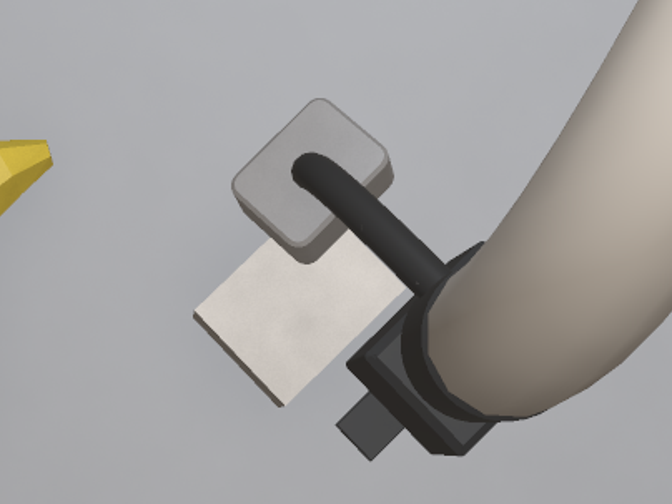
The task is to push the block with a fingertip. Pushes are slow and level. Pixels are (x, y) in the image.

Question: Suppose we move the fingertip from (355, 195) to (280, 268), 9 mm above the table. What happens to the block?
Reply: It slides, and turns counterclockwise by about 20° (seen from above).
